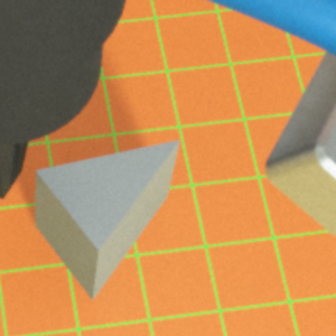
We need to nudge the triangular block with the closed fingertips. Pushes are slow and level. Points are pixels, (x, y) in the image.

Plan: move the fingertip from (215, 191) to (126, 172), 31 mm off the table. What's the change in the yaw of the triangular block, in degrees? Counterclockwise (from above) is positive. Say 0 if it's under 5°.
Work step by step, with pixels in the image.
In the image, it goes mostly left.
The center of mass is at (101, 214). Projected to the push's height, it's at (103, 201).
The push's line passes above the center of mass.
Pushing left, above the center of mass, turns it counterclockwise.
Answer: 23
